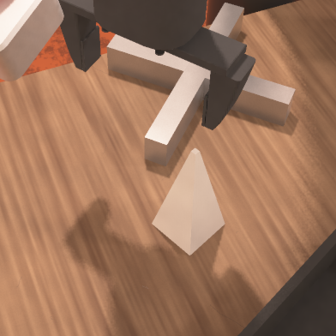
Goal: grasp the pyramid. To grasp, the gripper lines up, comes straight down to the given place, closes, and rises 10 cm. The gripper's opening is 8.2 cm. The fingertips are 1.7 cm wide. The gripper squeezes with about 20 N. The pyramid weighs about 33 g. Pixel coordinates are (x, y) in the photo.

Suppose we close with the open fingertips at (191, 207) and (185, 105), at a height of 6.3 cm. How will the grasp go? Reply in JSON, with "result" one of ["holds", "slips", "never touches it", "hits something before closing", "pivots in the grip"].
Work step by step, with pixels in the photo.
Way in: clear.
The fingers overlap it by 1.7 cm from their tips.
Width at the pads: 1.4 cm
Once gripped, the pads press on it about 15° from head-on.
Weight: about 33 g
Center of mass: (190, 205), 0.0 cm horizontally from the middle of where it's gripped
The pads can hold that.
Answer: {"result": "holds"}
